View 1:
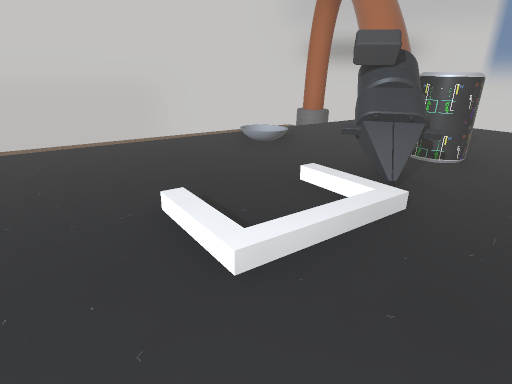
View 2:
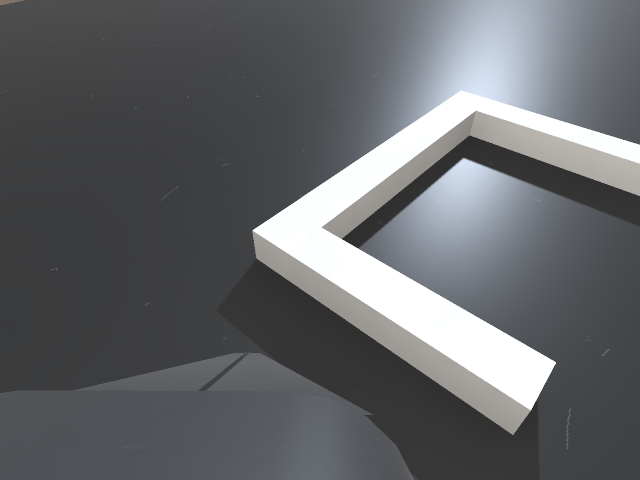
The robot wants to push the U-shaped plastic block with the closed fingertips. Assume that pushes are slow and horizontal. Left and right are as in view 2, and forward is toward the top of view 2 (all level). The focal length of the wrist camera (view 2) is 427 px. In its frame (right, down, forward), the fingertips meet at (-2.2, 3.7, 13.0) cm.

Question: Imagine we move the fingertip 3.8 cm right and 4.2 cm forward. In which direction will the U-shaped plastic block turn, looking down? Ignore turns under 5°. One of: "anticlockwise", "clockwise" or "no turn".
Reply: no turn
